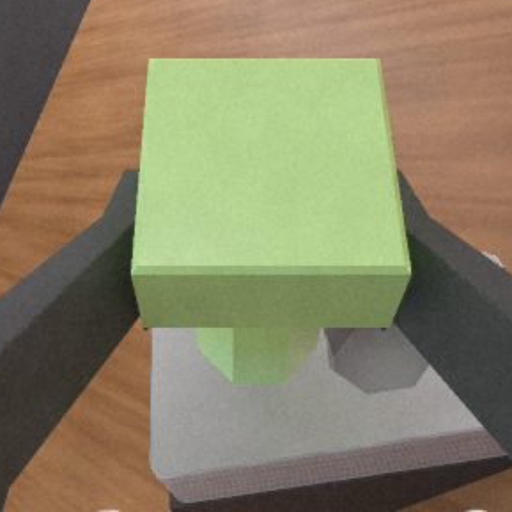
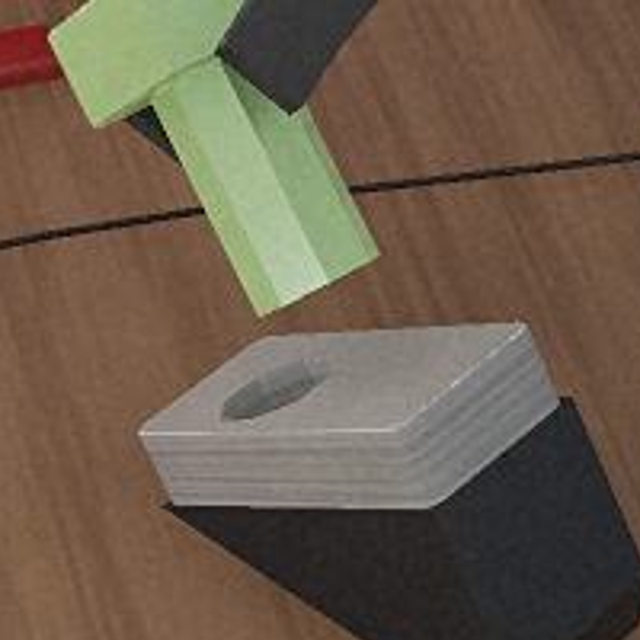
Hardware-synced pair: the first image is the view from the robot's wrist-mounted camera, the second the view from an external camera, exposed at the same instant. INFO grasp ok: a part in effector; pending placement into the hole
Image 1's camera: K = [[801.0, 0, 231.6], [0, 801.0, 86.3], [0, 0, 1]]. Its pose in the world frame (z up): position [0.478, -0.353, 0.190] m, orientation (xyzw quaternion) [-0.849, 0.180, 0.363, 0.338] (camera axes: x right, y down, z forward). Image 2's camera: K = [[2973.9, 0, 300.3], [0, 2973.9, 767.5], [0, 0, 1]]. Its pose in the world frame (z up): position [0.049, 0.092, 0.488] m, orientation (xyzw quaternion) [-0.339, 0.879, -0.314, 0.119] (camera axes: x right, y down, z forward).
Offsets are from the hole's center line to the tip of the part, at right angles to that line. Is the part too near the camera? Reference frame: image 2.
Yes
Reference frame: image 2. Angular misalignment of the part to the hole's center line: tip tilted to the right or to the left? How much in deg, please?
right, 1 degree
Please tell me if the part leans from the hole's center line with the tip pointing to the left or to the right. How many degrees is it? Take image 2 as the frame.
right, 1 degree
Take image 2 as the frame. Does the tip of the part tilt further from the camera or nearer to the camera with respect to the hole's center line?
nearer
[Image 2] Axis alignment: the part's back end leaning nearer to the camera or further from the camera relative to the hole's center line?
further
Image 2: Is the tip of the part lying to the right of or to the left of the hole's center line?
right
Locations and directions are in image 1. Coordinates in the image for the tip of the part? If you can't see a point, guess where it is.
(256,323)
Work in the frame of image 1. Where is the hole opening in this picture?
(379,337)
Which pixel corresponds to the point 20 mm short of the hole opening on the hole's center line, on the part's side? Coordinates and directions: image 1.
(370,297)
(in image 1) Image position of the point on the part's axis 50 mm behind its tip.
(263,219)
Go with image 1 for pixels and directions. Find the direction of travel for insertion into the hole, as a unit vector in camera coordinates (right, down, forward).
[0.24, 0.68, 0.70]
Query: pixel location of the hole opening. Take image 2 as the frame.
(277,388)
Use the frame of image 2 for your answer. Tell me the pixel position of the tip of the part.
(319,286)
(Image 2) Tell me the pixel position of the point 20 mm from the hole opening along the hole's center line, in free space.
(239,308)
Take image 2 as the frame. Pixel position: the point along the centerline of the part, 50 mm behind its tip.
(210,68)
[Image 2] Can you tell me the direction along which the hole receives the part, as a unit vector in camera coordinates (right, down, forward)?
[0.41, 0.82, 0.41]
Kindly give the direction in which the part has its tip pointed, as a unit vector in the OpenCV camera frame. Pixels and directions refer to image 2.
[0.45, 0.88, 0.15]
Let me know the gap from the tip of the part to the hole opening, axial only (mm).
22 mm
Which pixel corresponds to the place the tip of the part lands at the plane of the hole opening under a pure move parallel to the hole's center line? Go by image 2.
(362,379)
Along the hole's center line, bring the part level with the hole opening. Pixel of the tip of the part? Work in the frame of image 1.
(276,366)
